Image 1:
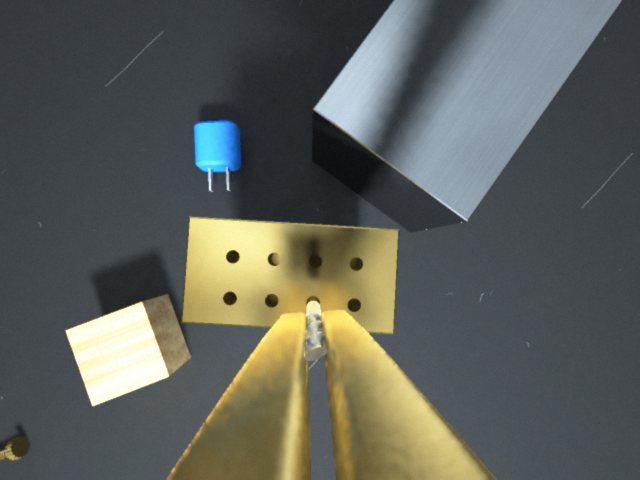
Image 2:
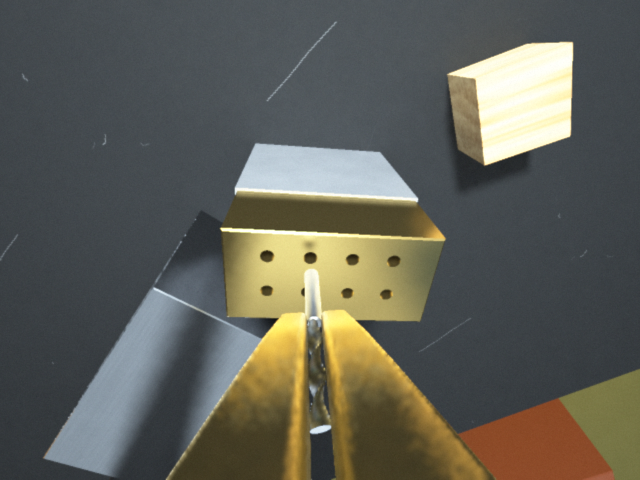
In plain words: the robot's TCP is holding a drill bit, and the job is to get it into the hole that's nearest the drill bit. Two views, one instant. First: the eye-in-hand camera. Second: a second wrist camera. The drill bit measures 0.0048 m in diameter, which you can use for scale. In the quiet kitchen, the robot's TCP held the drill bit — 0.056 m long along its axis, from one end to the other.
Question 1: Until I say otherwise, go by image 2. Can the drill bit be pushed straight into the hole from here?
Yes. It's lined up and straight, so slide it straight in.
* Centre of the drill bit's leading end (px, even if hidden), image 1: [313, 307]
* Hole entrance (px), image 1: [313, 302]
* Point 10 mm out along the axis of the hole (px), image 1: [313, 307]
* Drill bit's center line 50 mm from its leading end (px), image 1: [315, 345]
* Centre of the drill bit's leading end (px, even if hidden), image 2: [311, 273]
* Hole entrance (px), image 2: [310, 258]
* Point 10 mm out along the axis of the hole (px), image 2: [311, 273]
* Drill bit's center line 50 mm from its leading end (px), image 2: [319, 403]
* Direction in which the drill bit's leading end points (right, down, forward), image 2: [-0.06, -0.49, 0.87]
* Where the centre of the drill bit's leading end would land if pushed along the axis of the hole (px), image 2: [310, 258]
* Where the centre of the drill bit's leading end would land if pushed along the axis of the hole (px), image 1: [313, 302]
